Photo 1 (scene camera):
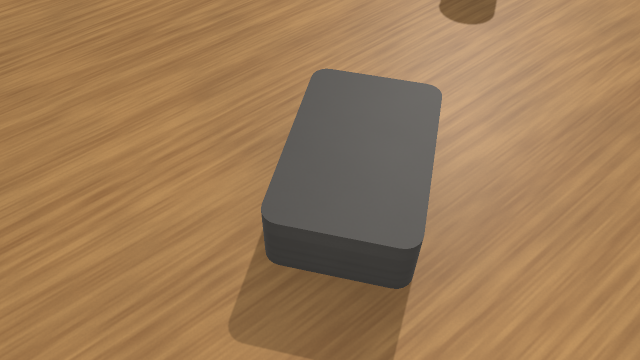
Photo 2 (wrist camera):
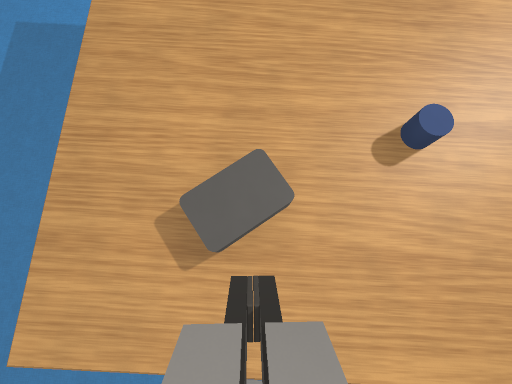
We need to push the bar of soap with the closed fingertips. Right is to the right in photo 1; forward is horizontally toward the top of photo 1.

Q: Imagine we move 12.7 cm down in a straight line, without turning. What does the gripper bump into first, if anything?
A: Nothing
